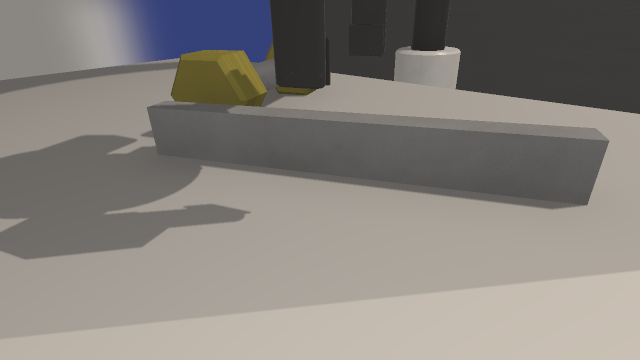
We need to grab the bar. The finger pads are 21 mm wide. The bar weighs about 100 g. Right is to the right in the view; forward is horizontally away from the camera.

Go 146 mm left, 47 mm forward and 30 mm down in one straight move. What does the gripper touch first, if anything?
The dumbbell
